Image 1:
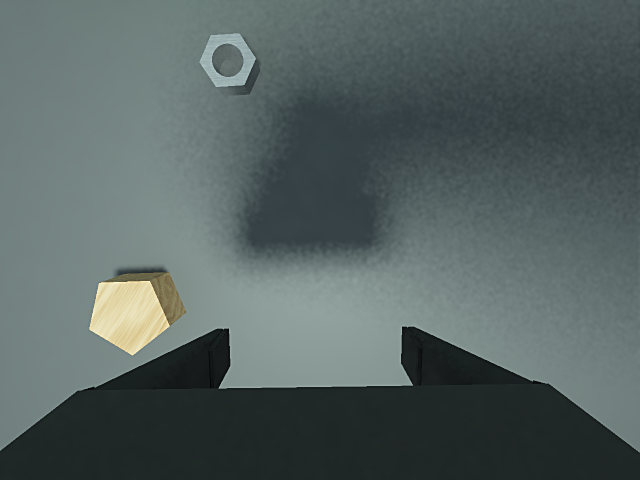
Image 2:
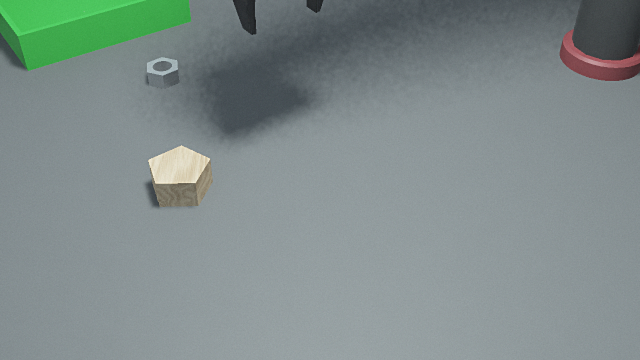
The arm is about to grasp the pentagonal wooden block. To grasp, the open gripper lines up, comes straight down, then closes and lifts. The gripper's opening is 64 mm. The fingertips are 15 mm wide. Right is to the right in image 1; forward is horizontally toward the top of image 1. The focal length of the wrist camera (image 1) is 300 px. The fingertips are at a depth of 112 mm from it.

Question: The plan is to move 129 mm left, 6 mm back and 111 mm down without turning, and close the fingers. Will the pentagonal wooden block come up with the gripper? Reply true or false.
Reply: true

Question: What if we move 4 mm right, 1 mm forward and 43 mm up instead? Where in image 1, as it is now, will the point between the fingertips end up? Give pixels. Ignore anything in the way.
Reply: (332, 425)

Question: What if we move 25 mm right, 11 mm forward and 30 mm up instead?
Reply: (407, 356)

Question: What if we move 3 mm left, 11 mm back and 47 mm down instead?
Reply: (311, 325)
